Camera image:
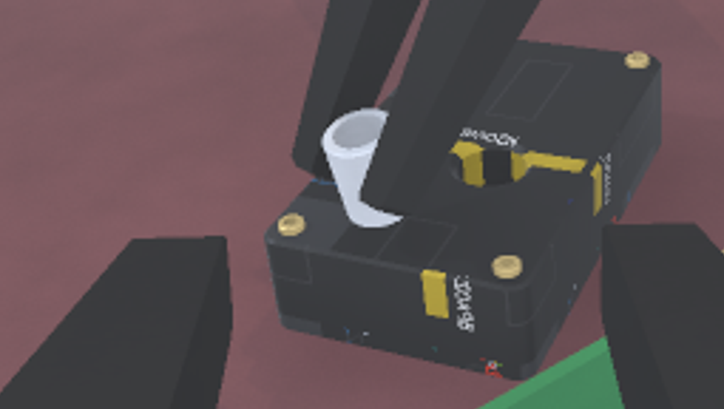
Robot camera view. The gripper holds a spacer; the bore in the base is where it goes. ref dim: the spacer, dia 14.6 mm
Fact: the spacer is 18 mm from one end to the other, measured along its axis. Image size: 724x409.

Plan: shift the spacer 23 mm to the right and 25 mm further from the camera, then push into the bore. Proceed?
Not yet. Swing the spacer's rear end 9° to the right and 5° further from the camera, pivoting on its leading end. Then make that move, and push it straight in.

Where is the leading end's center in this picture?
x=382, y=202

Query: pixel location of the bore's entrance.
x=491, y=162

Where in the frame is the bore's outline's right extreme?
x=526, y=158

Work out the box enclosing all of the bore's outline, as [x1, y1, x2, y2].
[455, 144, 526, 182]

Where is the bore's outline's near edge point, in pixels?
x=494, y=182

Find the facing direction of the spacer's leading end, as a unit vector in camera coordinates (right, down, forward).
[0.22, 0.79, 0.58]

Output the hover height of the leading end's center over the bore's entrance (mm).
9 mm

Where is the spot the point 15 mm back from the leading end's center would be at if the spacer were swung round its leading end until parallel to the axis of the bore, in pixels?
x=374, y=138

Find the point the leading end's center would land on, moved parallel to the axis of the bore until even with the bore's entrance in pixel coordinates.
x=387, y=240
